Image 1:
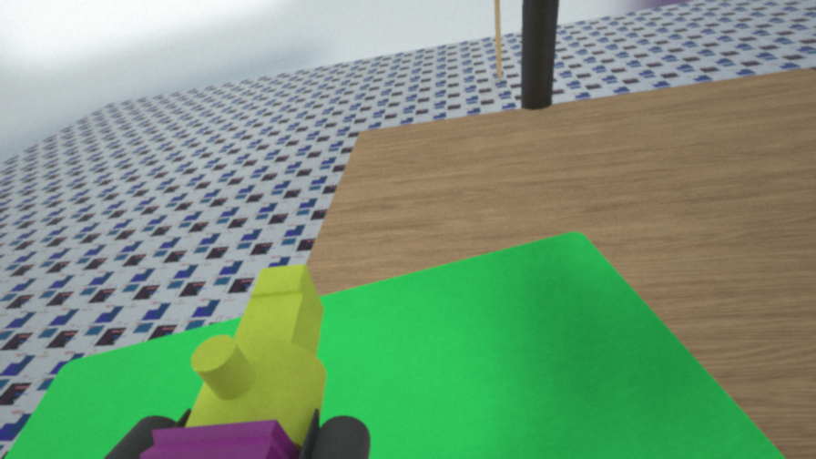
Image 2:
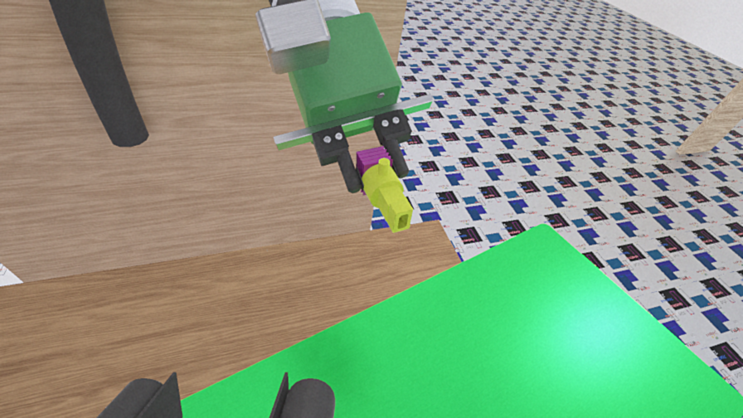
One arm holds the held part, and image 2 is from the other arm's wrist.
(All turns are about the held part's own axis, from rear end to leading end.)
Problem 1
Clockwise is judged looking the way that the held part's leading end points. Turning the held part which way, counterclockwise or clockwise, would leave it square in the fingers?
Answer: Clockwise
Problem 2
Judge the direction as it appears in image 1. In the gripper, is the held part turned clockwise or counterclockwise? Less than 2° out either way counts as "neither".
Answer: Counterclockwise
